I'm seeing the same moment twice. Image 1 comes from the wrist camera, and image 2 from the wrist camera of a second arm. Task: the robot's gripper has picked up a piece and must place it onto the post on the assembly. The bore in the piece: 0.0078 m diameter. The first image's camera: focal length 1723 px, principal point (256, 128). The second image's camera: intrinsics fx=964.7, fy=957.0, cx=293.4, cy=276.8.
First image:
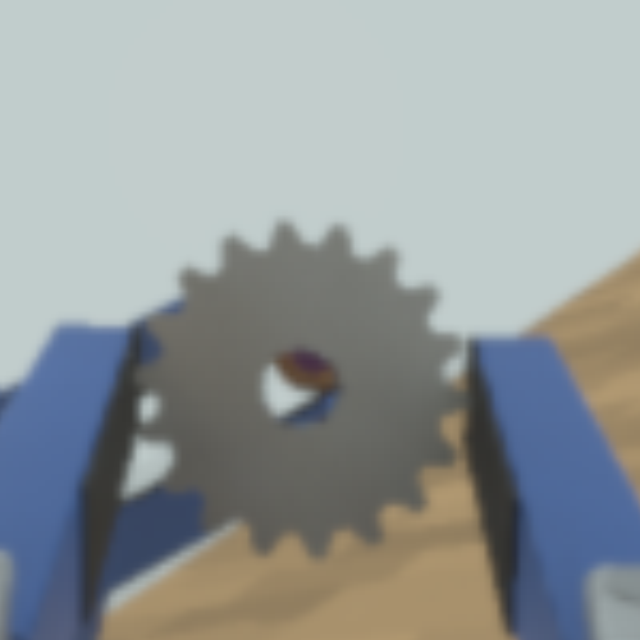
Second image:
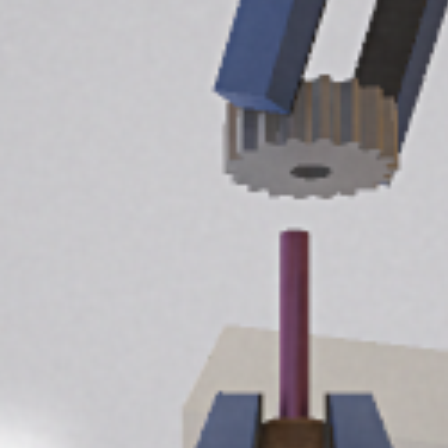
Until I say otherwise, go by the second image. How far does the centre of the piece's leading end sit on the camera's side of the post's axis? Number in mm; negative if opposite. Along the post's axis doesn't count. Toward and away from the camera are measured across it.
3.2
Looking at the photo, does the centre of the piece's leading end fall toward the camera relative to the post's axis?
Yes
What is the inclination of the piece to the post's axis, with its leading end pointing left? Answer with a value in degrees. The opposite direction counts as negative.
0
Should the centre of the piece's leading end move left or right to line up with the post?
Left
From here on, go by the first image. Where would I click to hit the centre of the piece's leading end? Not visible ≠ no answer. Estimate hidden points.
(301, 386)
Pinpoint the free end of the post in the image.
(314, 347)
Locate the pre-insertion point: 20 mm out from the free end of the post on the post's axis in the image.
(315, 345)
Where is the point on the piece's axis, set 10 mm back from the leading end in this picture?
(301, 388)
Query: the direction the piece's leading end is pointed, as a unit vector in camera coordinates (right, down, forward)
[0.03, 0.14, 0.99]
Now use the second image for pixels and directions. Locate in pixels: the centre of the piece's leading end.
(311, 171)
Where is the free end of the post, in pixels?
(295, 234)
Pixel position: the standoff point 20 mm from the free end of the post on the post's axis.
(295, 135)
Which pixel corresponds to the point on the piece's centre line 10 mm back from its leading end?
(311, 122)
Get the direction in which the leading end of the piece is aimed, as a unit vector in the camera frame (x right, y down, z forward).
[-0.01, 0.97, -0.25]
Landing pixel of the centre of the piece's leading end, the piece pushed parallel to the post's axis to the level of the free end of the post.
(311, 229)
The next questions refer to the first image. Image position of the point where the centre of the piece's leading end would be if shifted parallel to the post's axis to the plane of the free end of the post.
(301, 385)
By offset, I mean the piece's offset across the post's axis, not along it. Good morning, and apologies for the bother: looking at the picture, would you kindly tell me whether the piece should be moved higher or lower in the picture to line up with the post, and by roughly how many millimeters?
Higher, by 4.1 mm
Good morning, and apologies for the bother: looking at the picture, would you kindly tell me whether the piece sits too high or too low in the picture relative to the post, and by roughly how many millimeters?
Too low, by 4.1 mm
